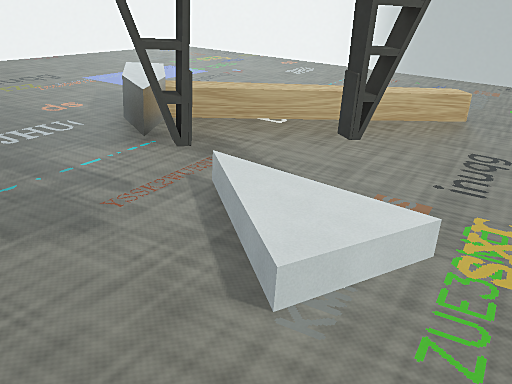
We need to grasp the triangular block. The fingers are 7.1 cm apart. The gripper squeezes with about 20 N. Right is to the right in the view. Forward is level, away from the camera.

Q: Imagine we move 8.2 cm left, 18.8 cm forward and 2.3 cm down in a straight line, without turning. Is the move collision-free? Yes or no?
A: No
